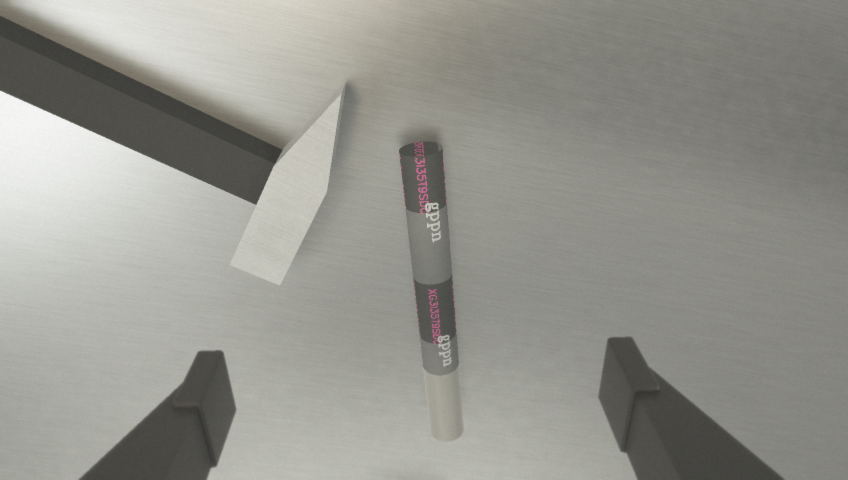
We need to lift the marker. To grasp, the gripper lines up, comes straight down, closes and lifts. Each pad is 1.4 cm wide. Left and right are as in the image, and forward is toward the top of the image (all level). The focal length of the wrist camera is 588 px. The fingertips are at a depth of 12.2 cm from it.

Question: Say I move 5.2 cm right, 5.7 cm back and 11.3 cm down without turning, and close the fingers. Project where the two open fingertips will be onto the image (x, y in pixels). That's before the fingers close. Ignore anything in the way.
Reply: [445, 300] and [626, 295]

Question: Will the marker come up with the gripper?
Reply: No.

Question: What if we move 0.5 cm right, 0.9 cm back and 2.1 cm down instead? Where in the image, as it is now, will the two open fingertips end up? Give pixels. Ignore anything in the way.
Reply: [278, 348] and [590, 338]

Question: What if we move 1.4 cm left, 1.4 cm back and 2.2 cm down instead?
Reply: [207, 364] and [514, 354]

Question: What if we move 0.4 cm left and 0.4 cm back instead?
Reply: [215, 394] and [581, 381]

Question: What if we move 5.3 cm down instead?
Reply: [279, 254] and [547, 246]
